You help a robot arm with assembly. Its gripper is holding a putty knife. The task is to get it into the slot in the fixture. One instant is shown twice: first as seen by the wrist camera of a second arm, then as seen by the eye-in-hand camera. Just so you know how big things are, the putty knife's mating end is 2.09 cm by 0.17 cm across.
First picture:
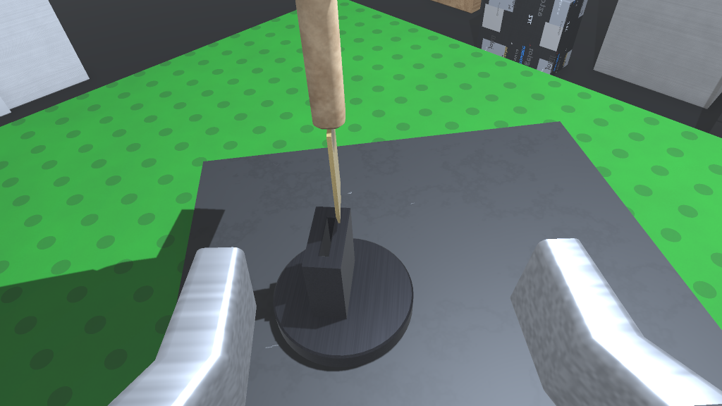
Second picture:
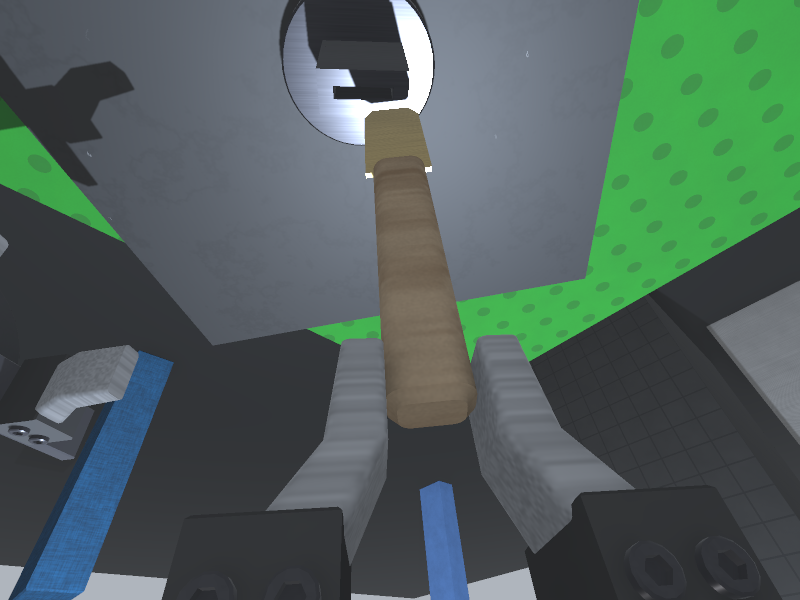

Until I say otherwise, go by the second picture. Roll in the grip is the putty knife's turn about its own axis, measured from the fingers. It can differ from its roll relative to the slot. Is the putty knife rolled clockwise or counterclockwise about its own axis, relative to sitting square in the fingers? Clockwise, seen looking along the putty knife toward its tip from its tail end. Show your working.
Across its tip, its midline runs from (372, 112) to (408, 108)
Square in the fingers, that would run from (372, 109) to (408, 110)
So it's rolled about 7° counterclockwise
So: counterclockwise
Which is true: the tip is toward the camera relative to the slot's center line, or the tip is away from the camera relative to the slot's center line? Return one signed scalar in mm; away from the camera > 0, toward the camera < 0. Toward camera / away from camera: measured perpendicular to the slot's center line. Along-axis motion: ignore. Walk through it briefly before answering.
The second picture: tip at (390, 110), slot at (363, 93)
The first picture: tip at (339, 211), slot at (327, 235)
Let g be the gap along the axis, d the offset away from the second picture's camera, and s the offset to the right in the second picture
s ≈ 10.1 mm
In the second picture it looks 5.8 mm out along the axis: 0.32 g + 0.95 d - 0.08 s = 5.8
In the first picture it looks 10.1 mm out along the axis: 0.66 g - 0.13 d + 0.74 s = 10.1
Solving: g = 5.0 mm, d = 5.3 mm
So: 5.3
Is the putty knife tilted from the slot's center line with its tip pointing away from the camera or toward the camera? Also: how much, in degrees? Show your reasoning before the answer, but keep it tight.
If it were straight, the putty knife would be seen about 21° from end-on
It's seen about 21° from end-on
Its tail end leans 21 - 21 = 0°
So: 0°
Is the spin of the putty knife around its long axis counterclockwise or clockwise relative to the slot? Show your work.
Across its tip, its midline runs from (372, 112) to (408, 108)
Matched to the slot, that would run from (372, 109) to (408, 110)
So it's rolled about 7° counterclockwise
So: counterclockwise
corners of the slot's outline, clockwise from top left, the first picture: (327, 216), (335, 217), (328, 255), (318, 255)
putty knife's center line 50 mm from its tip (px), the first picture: (329, 122)
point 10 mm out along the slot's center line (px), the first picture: (325, 220)
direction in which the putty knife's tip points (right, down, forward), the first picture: [0.04, 0.70, 0.71]
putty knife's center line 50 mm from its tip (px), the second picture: (398, 171)
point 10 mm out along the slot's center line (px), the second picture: (363, 102)
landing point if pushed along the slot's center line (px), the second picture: (389, 105)
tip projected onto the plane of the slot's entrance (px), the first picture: (340, 218)
